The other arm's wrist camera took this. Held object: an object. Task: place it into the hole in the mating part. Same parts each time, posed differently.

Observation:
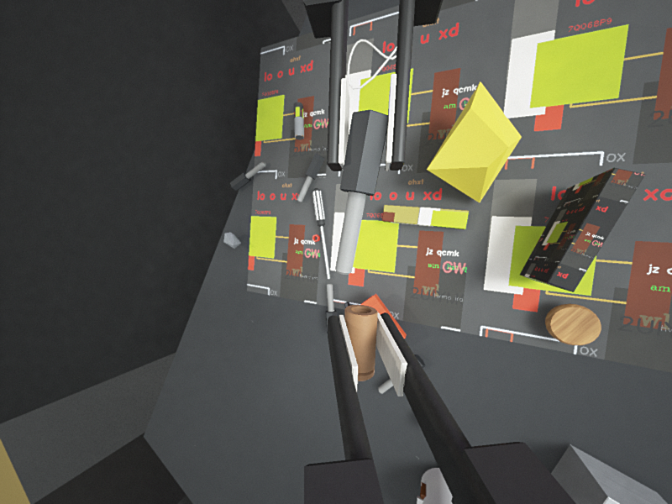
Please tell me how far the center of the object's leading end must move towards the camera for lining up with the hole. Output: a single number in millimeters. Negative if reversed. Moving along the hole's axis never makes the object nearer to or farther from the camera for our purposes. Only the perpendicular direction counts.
8
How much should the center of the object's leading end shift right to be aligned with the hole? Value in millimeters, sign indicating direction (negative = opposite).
10
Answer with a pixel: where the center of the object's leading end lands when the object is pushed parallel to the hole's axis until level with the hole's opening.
(341, 303)
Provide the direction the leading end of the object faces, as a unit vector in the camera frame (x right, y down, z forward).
[-0.16, 0.96, 0.22]

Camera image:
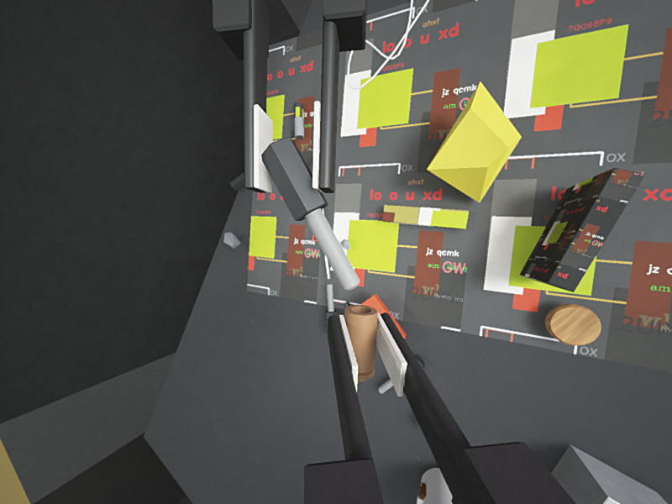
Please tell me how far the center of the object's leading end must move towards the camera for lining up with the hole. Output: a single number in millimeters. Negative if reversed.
-1
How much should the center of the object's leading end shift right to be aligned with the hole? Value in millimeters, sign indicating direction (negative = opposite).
4
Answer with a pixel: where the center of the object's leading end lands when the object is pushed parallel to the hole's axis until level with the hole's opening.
(352, 309)
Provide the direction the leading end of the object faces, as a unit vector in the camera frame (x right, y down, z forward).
[0.48, 0.87, 0.06]

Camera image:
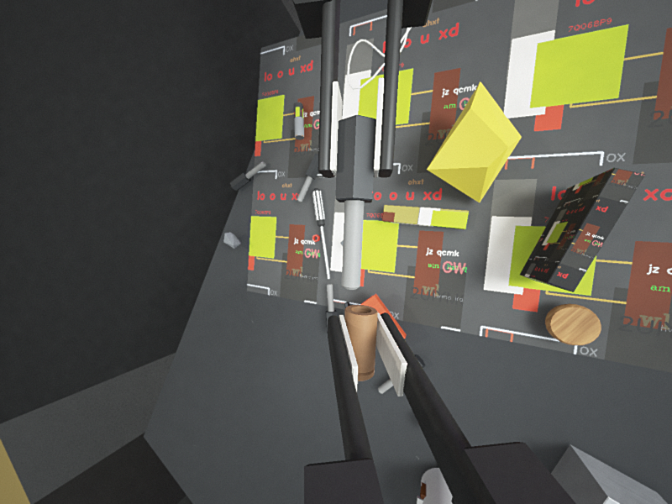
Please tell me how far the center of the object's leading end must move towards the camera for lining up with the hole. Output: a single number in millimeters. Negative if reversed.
-3
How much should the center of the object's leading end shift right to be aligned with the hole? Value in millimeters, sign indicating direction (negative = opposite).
5
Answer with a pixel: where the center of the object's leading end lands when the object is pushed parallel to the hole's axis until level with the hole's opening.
(349, 310)
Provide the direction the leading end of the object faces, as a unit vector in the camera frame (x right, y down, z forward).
[-0.03, 0.99, 0.11]

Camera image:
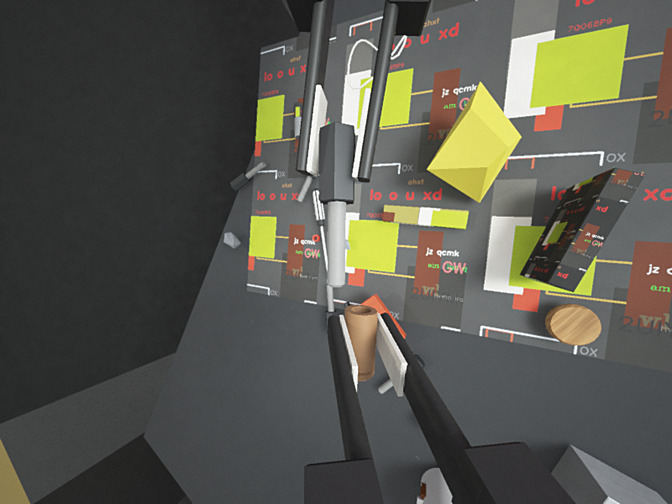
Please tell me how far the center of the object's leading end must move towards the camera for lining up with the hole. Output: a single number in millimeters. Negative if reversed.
0
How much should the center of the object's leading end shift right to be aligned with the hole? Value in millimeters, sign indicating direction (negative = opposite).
13
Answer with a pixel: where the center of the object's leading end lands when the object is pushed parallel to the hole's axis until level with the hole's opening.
(335, 307)
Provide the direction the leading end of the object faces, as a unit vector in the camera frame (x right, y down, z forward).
[-0.01, 1.00, 0.07]

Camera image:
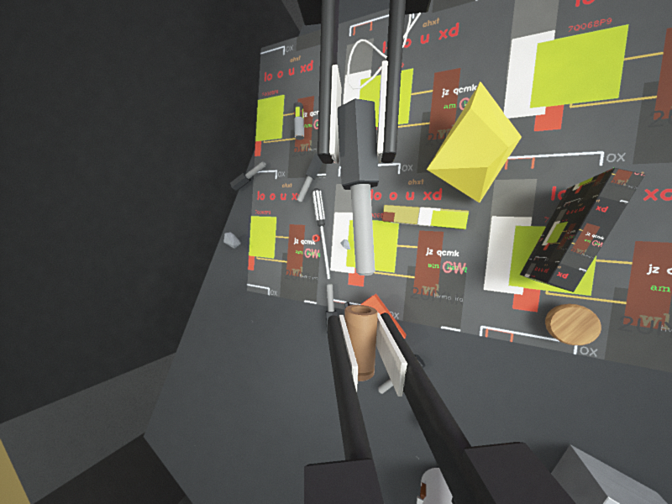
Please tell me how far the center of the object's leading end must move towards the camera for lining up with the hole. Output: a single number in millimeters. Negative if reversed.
-4
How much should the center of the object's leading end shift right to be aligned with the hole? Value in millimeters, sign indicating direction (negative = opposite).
-1
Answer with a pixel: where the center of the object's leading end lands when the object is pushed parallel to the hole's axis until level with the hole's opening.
(363, 312)
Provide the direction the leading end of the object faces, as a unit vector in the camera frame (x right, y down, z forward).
[0.07, 1.00, 0.07]

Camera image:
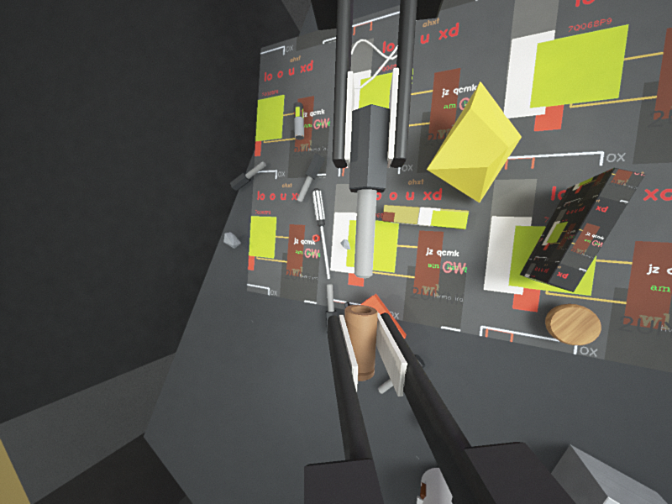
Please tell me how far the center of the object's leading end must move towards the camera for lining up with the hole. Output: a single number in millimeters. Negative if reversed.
0
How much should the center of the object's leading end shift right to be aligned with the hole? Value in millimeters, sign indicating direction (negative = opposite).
0
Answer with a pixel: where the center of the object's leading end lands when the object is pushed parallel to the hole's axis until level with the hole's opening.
(361, 309)
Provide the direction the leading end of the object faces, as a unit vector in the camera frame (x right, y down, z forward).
[-0.03, 0.99, 0.11]

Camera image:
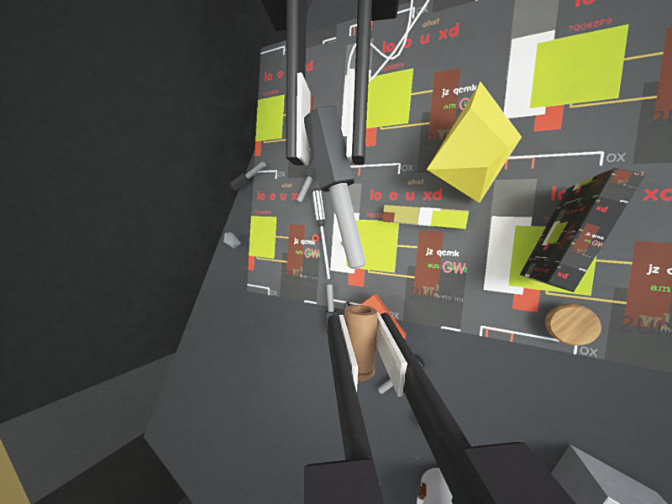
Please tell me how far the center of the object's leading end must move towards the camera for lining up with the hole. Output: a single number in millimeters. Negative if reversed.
2
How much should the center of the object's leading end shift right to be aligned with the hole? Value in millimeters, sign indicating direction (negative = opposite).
3
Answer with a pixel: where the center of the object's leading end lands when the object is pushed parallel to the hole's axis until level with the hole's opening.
(355, 308)
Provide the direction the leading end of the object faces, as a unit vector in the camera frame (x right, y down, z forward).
[0.24, 0.97, 0.05]

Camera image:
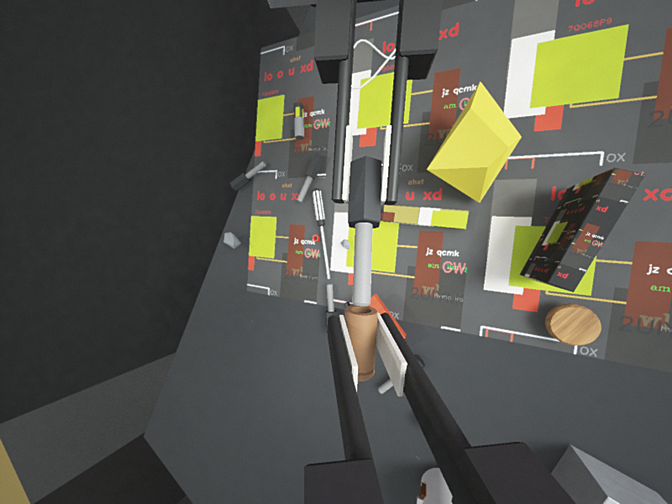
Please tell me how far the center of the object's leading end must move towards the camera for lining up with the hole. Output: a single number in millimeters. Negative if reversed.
-2
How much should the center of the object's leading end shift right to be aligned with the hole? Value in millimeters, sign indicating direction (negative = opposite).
0
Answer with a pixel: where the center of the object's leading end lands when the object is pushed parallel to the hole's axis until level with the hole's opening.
(360, 310)
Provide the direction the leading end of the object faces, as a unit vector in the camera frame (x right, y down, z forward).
[-0.06, 0.98, -0.18]
